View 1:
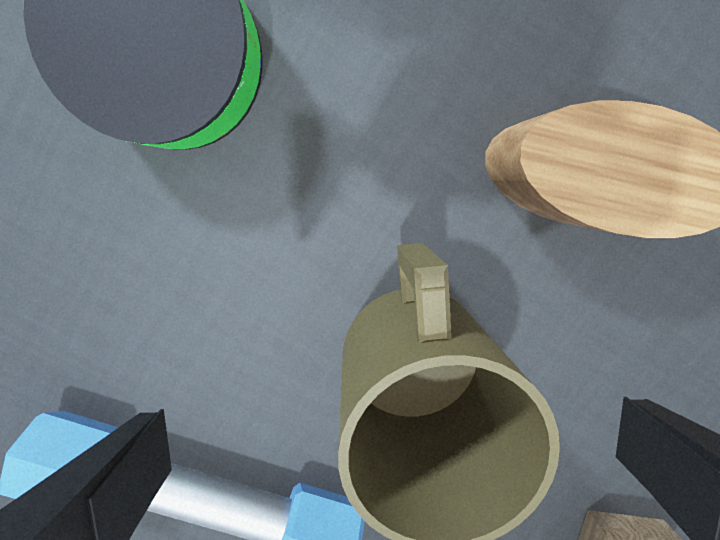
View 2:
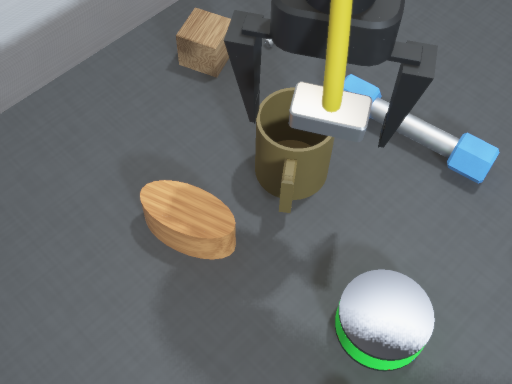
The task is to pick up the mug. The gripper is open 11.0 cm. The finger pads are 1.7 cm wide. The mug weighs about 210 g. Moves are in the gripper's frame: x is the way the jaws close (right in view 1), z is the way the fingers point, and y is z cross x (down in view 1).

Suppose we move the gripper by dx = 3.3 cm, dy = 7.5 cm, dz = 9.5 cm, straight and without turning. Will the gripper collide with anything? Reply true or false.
false

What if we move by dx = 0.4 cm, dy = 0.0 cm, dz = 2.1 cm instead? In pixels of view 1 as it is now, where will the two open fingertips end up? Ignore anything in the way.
[213, 394] and [585, 384]

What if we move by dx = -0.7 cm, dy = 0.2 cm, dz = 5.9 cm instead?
[216, 348] and [501, 341]

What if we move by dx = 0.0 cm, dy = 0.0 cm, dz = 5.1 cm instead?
[229, 352] and [529, 345]
